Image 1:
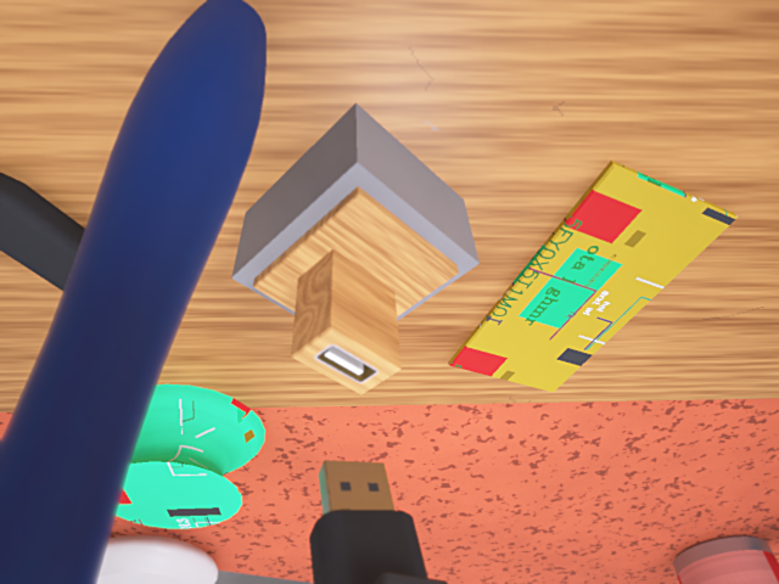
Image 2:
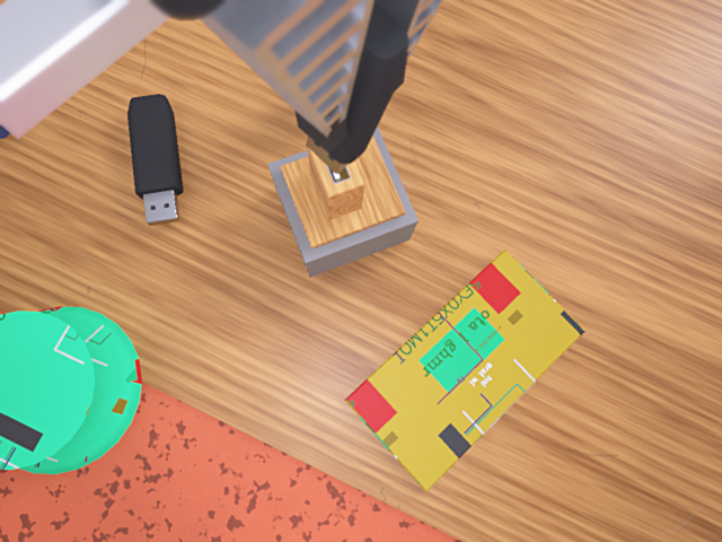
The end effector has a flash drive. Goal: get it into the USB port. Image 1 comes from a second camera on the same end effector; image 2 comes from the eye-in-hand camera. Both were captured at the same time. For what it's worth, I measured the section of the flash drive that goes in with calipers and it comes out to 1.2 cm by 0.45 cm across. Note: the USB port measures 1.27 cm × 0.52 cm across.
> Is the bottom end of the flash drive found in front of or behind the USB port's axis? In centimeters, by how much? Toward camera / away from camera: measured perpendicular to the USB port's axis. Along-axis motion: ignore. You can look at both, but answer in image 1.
0.66 cm behind
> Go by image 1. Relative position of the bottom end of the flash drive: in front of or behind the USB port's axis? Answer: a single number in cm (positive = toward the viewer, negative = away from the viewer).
-0.66
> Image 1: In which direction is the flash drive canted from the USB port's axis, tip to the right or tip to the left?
Left
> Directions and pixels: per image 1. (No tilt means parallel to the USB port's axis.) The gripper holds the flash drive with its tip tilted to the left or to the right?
The tip is tilted to the left.
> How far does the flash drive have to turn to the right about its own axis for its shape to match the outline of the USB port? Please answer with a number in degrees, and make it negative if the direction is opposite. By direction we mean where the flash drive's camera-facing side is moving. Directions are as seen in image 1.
25.5
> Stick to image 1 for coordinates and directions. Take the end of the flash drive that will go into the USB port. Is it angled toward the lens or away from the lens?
Away from the lens
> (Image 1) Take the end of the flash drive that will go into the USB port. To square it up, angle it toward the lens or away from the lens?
Toward the lens
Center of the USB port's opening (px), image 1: [347, 364]
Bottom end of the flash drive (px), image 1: [351, 467]
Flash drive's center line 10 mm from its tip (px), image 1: [359, 515]
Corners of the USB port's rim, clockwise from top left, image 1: [315, 357], [332, 344], [377, 371], [360, 382]
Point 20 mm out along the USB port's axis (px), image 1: [347, 451]
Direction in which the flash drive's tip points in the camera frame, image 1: [-0.20, -0.60, 0.77]
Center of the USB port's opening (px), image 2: [335, 162]
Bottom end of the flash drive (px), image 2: [326, 155]
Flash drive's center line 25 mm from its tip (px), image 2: [343, 106]
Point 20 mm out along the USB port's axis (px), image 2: [334, 133]
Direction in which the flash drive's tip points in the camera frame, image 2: [-0.21, 0.24, 0.95]
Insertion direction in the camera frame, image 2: [-0.04, 0.21, 0.98]
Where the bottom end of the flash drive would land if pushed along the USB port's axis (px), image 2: [328, 181]
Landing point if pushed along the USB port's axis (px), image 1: [351, 384]
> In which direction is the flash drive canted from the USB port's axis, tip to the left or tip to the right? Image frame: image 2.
Left
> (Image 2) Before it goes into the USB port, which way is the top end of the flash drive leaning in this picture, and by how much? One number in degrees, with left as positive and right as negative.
-10.4°
